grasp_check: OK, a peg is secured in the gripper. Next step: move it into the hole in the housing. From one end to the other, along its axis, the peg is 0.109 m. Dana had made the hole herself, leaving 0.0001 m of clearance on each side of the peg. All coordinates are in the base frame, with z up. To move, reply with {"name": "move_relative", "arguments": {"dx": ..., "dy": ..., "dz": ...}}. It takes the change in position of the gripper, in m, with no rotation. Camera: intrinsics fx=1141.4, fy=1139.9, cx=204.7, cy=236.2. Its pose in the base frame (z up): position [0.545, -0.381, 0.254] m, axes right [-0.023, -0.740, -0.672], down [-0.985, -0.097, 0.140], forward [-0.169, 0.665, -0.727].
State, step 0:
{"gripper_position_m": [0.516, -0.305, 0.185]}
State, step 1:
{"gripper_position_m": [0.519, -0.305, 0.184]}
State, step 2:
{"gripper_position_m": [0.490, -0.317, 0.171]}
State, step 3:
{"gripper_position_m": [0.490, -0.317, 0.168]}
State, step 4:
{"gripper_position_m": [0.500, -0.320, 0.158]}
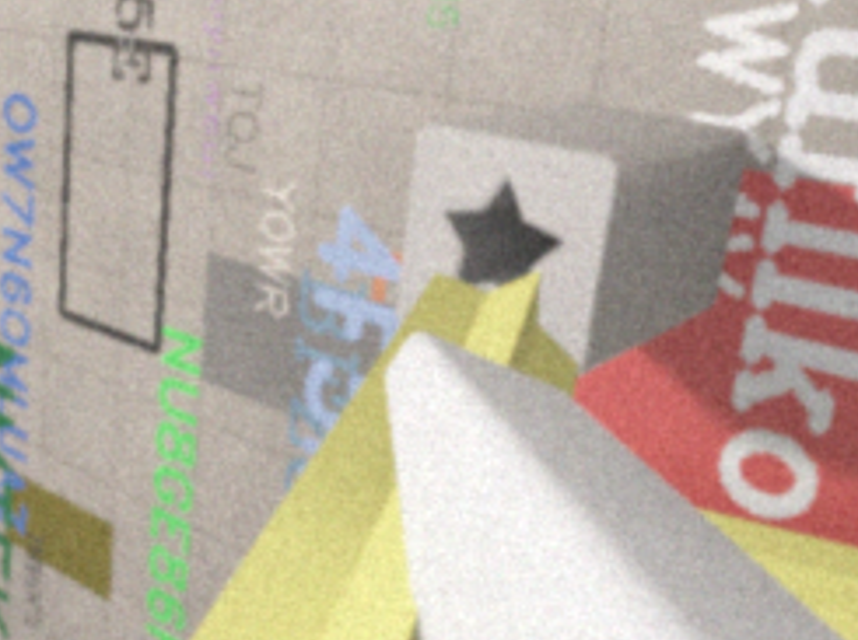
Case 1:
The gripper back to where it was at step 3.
{"name": "move_relative", "arguments": {"dx": -0.010, "dy": 0.003, "dz": 0.010}}

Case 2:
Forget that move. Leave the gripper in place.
{"name": "move_relative", "arguments": {"dx": 0.000, "dy": 0.000, "dz": 0.000}}
